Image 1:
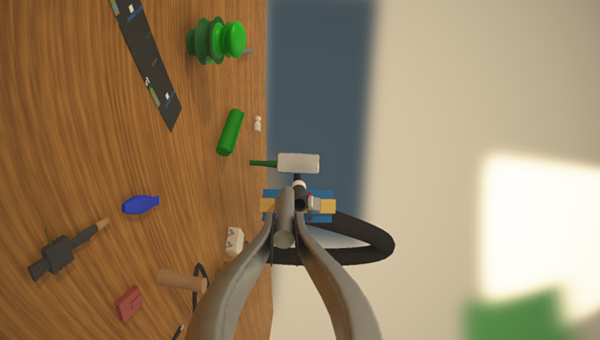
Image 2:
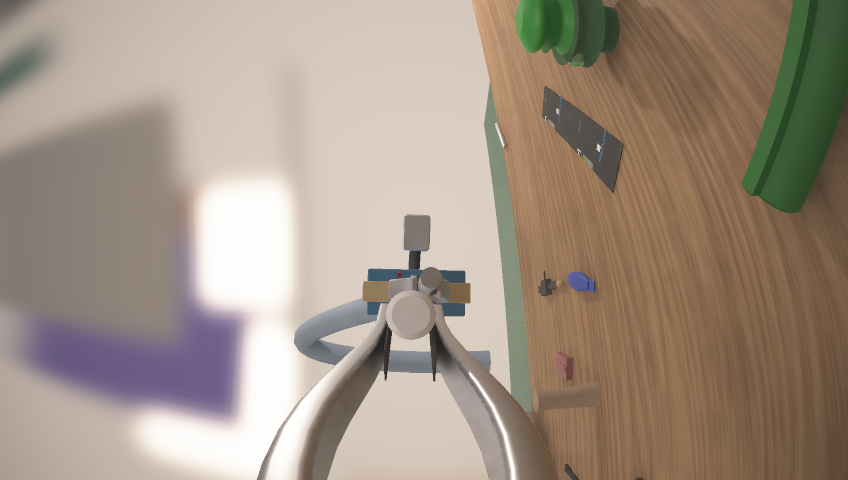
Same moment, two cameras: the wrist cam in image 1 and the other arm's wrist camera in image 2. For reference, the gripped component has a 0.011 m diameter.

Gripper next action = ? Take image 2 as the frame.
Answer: Move the gripped component 10.3 mm to the left and 20.6 mm toward the bottom of the picture. Then guide it straight in.
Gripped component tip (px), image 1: (287,192)
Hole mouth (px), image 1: (299,204)
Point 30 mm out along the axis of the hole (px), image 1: (299,218)
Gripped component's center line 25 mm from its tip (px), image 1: (286,204)
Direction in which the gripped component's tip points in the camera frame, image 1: [0.00, -0.22, 0.97]
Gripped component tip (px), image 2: (431,277)
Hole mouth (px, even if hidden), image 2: (410,316)
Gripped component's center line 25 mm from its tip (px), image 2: (428,281)
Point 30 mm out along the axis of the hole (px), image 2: (410,317)
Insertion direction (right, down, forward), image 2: [0.02, -0.23, -0.97]
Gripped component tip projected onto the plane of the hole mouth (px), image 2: (434,270)
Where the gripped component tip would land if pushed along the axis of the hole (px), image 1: (288,182)
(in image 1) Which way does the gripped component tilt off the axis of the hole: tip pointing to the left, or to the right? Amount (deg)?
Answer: 0°
